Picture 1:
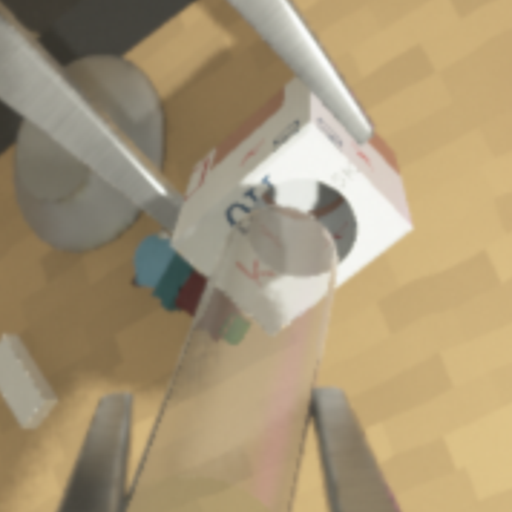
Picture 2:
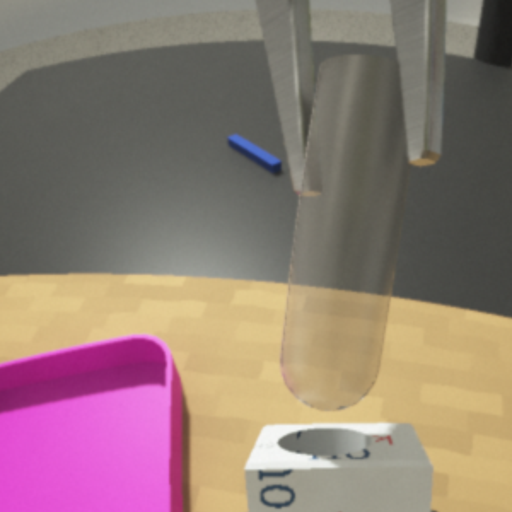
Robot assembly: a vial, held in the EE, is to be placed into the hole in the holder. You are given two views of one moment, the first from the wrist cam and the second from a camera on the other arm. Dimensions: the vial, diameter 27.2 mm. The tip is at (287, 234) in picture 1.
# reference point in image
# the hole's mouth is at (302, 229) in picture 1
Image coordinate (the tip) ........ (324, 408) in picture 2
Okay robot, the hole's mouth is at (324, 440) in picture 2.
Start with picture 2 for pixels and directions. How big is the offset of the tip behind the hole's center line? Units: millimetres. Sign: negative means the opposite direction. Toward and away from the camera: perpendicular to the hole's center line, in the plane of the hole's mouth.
-5
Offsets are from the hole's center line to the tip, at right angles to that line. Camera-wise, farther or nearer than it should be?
Nearer
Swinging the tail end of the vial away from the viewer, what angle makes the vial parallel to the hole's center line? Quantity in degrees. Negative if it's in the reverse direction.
1
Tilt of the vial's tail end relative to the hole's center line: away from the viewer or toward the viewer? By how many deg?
1 deg toward
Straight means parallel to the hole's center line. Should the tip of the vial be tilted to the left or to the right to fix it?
The tip should be tilted to the right.
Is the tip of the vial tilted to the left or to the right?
The tip is tilted to the left.
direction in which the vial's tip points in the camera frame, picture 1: [0.18, -0.64, 0.74]
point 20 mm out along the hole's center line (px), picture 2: (323, 373)
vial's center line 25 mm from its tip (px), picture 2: (335, 319)
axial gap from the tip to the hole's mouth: 11 mm
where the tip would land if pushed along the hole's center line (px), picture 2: (324, 445)
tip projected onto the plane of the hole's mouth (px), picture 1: (288, 216)
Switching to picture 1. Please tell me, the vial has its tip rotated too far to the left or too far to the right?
Too far to the right.
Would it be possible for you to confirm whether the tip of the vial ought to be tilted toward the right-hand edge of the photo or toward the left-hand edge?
It ought to be tilted toward the left-hand edge.
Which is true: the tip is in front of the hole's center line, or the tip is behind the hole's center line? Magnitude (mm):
3 mm in front
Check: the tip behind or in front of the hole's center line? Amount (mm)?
3 mm in front
